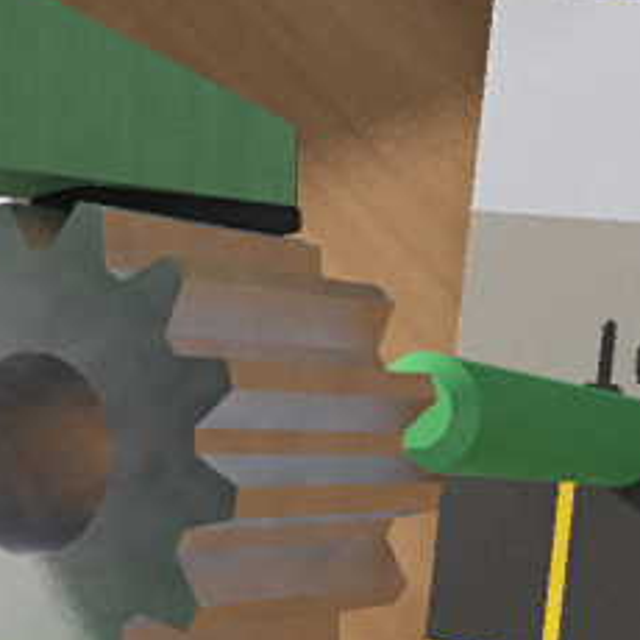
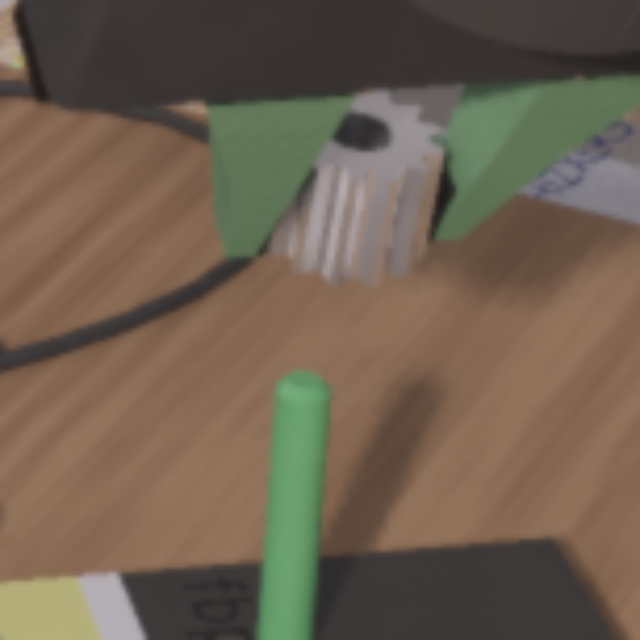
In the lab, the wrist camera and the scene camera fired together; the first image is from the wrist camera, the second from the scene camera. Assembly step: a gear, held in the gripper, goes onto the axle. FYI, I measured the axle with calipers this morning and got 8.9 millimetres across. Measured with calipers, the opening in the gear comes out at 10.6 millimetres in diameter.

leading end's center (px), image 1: (255, 454)
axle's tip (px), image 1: (415, 410)
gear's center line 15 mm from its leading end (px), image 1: (85, 453)
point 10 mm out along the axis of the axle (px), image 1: (355, 401)
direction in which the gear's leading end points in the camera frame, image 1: [0.43, 0.00, 0.90]
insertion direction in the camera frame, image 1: [0.30, 0.04, 0.95]
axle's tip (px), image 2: (304, 379)
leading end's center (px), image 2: (339, 236)
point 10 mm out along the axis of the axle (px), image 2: (308, 322)
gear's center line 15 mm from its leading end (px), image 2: (354, 154)
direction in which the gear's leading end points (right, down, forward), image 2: [-0.11, 0.86, 0.50]
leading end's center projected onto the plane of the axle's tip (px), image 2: (328, 375)
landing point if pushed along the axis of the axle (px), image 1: (417, 467)
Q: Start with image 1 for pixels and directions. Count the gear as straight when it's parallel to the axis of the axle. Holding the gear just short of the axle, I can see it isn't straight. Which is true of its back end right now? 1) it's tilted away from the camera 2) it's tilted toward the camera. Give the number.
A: 1
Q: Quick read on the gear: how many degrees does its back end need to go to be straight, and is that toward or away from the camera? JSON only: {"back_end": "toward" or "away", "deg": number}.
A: {"back_end": "toward", "deg": 8}
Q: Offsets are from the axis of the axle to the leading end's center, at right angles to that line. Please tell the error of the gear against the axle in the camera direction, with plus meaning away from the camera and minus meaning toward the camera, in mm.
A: -0.7 mm
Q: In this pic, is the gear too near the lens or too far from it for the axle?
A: Too near
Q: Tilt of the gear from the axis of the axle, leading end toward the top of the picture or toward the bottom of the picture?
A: up
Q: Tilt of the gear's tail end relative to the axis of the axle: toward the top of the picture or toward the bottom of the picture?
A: down
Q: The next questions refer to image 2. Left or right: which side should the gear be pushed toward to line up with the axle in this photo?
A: left
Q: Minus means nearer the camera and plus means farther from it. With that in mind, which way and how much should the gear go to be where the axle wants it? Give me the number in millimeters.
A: -1.9 mm
